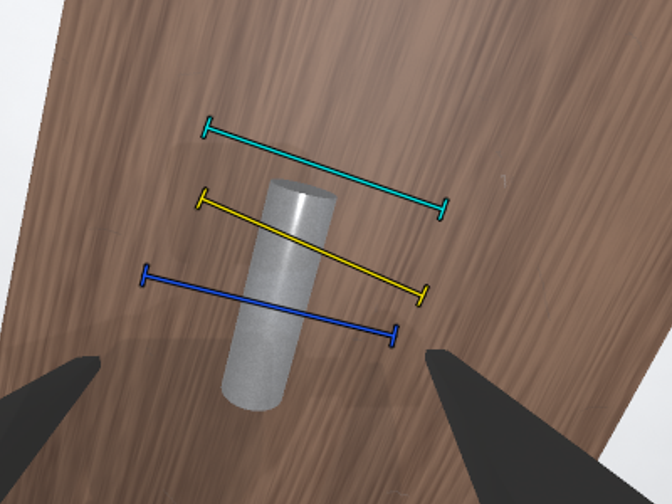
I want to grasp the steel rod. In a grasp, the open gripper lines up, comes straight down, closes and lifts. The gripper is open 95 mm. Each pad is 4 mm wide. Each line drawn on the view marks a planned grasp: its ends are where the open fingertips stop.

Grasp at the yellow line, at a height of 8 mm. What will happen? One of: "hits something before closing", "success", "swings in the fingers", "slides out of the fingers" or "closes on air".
success
